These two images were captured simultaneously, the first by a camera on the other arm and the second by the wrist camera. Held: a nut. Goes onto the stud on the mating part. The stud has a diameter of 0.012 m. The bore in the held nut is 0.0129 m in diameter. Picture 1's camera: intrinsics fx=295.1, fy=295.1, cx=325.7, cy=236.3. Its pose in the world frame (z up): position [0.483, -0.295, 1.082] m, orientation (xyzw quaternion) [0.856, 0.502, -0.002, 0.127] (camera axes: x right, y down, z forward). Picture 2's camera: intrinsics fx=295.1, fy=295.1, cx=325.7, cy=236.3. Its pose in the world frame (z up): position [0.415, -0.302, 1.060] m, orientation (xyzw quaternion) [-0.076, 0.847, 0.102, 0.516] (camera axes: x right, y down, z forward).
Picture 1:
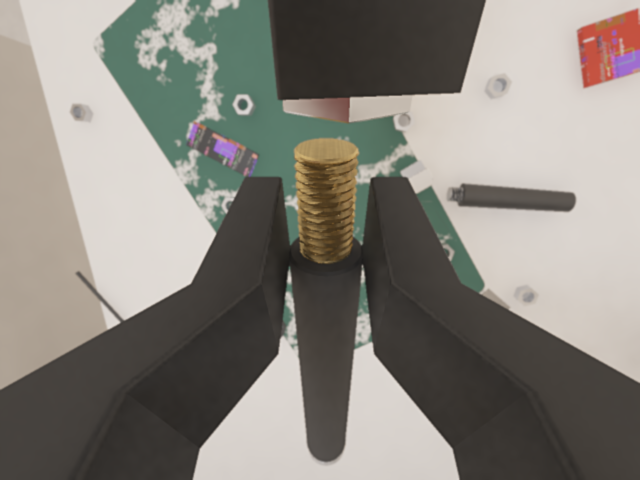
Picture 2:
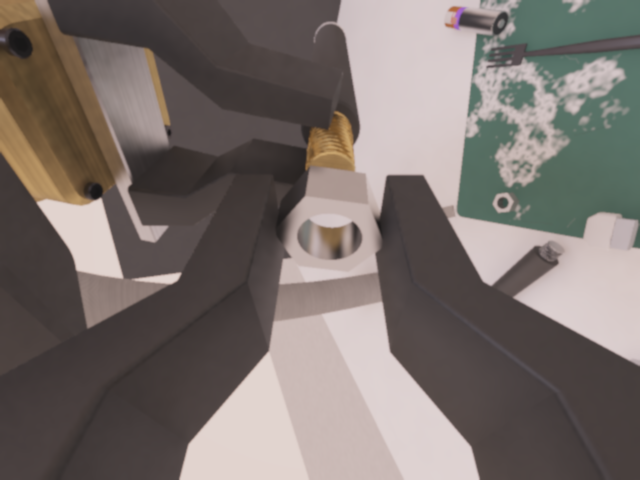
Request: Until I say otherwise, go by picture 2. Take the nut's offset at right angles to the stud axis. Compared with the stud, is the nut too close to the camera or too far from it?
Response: Too far
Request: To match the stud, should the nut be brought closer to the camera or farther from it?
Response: Closer
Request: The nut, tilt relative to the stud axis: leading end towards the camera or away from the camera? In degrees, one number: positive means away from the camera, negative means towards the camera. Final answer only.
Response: 0
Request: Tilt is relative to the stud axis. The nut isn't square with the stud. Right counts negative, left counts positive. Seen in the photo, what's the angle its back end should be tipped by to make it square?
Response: -2°
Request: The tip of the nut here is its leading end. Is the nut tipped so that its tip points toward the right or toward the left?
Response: Its tip points toward the right.
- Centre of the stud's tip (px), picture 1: (326, 147)
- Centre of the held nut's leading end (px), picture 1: (344, 103)
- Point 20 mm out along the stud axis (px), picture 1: (326, 7)
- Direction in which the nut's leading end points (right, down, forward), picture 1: [-0.01, 0.79, 0.61]
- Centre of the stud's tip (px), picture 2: (330, 175)
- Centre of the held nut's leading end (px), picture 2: (331, 205)
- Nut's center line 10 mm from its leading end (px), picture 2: (329, 238)
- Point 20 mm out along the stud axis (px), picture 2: (331, 236)
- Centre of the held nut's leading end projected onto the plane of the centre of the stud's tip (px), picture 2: (331, 186)
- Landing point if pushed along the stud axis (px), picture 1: (343, 146)
